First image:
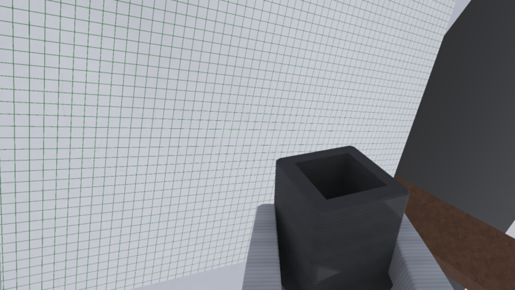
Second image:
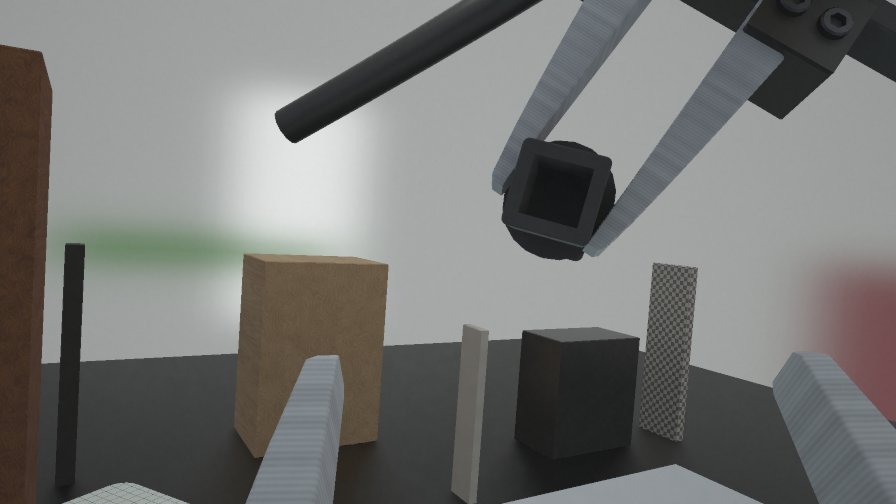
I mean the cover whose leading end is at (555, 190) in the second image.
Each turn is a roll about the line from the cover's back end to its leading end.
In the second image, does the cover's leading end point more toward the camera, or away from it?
toward
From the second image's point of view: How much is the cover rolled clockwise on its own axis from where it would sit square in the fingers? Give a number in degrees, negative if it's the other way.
-19
